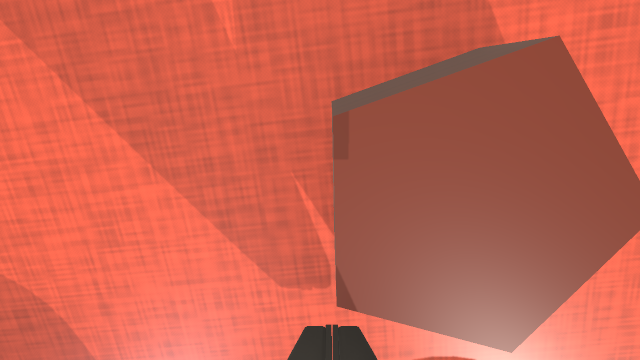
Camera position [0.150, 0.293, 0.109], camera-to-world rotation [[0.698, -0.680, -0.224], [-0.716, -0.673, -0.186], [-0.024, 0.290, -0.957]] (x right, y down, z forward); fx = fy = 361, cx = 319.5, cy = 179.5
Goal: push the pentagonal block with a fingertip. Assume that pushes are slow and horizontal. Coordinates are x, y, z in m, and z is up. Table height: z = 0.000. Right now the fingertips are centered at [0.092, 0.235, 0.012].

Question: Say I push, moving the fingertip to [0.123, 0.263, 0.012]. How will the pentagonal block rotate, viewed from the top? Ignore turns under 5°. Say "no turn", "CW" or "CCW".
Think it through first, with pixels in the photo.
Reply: The push goes from [332, 335] to [340, 215].
In the photo, it goes mostly up.
The center of mass is at [449, 189]. Projected to the push's height, it's at [441, 181].
The push's line passes left of the center of mass.
Pushing up, left of the center of mass, turns it clockwise.
Answer: CW

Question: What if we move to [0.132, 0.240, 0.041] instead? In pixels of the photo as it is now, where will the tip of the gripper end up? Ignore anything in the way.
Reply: [446, 310]

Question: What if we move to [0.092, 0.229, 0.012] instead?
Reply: [344, 345]

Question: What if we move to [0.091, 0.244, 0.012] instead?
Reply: [310, 319]
